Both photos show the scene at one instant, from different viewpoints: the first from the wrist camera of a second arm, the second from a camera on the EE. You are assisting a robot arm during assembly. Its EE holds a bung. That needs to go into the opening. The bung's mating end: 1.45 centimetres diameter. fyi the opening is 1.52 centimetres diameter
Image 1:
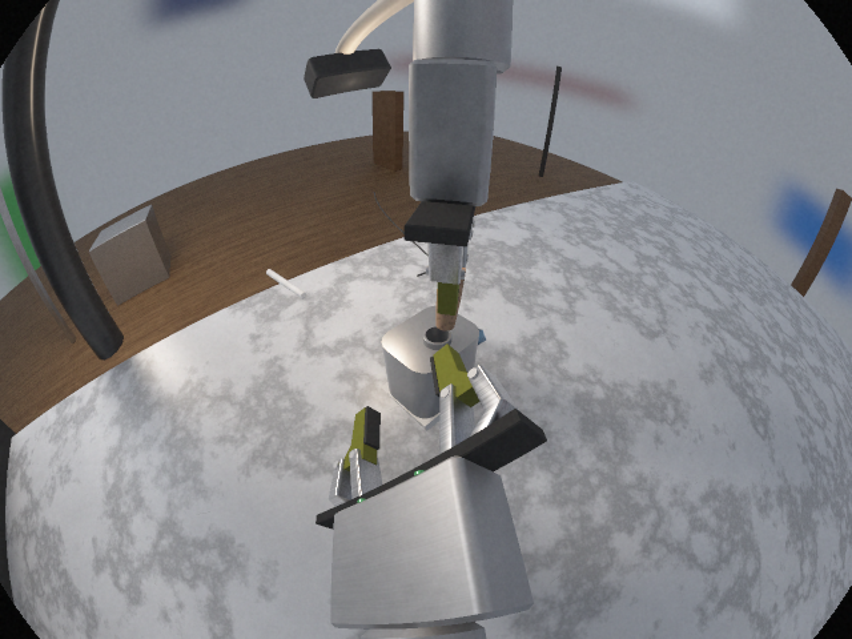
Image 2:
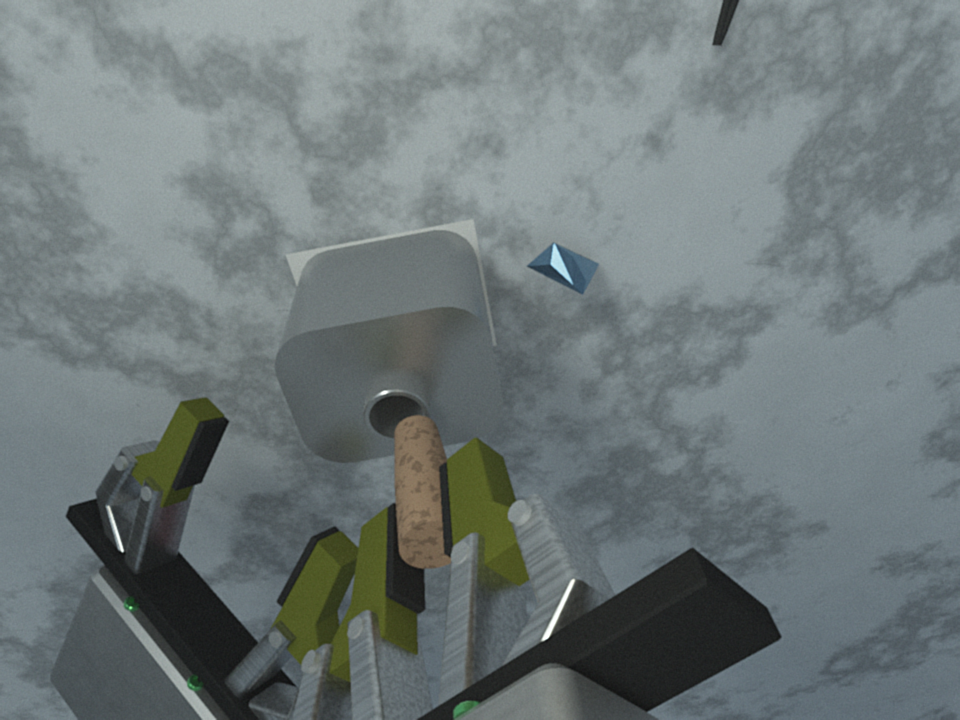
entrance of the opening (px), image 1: (437, 334)
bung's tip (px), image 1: (445, 325)
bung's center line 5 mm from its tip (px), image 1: (446, 318)
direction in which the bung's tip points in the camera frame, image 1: [-0.07, 0.79, 0.61]
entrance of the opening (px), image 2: (396, 417)
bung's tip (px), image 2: (416, 432)
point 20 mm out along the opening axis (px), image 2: (395, 466)
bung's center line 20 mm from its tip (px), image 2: (424, 483)
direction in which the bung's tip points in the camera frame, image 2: [-0.18, -0.54, 0.82]
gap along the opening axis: 6.0 mm
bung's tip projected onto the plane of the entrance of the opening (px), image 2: (416, 418)
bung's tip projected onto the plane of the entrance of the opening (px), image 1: (444, 332)
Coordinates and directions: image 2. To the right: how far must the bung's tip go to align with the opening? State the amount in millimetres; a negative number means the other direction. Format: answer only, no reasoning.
-5.3
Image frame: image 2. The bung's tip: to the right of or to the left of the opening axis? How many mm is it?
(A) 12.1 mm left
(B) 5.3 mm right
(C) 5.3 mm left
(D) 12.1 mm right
B
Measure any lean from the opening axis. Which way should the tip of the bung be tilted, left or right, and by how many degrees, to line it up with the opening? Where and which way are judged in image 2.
Right, 5 degrees
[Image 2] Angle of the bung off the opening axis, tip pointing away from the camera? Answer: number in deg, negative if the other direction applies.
+1
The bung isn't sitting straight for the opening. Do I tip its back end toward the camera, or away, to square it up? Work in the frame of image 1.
Toward
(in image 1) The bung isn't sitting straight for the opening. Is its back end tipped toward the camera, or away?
Away
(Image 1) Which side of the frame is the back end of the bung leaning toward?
Right
